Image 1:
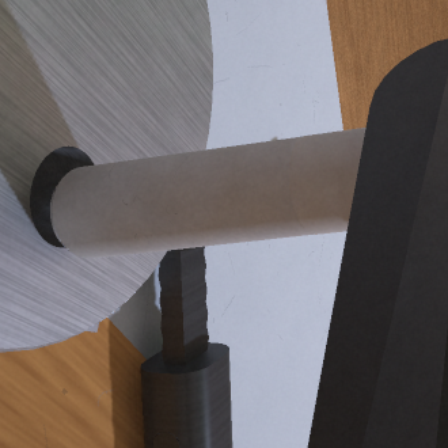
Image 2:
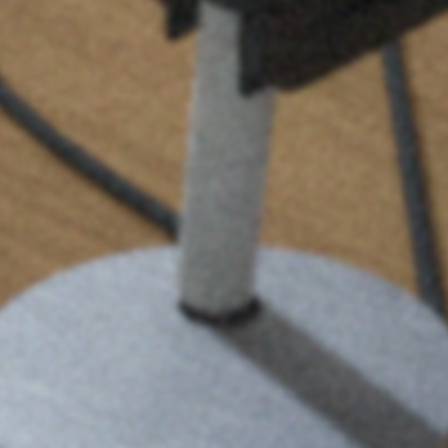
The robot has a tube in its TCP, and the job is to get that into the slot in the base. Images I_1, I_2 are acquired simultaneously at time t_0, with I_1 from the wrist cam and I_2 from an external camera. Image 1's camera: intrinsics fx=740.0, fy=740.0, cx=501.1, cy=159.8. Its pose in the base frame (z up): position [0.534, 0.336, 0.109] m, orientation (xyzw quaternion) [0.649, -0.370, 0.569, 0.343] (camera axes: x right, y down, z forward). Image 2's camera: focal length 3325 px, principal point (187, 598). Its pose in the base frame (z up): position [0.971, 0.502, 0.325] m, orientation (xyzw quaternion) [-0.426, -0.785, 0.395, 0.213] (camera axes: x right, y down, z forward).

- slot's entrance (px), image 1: (67, 196)
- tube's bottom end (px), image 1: (83, 213)
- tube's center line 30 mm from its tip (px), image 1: (277, 189)
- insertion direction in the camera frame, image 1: [-0.99, -0.02, 0.12]
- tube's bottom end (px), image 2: (214, 289)
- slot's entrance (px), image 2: (220, 305)
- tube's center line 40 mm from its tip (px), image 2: (234, 93)
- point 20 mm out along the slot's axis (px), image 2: (220, 200)
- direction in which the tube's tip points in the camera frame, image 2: [-0.07, 0.70, 0.71]
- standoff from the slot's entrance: 1.6 mm
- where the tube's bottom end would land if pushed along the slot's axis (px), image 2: (214, 298)
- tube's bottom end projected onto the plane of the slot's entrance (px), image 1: (72, 212)
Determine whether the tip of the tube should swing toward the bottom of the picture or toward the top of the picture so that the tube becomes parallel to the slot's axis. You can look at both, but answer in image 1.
up
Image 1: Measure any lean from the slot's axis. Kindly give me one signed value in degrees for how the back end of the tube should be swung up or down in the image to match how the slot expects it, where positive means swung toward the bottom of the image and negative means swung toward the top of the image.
+8°
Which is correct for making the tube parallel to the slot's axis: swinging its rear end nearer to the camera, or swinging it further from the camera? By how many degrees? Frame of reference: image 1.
further, 6 degrees
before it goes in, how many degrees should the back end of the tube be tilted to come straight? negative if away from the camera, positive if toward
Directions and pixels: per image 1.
-6°
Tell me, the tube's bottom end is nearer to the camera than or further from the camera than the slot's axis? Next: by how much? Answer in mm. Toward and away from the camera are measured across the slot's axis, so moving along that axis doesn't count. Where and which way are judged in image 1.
further, 1.2 mm
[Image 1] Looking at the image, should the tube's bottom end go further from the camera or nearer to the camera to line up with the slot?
nearer
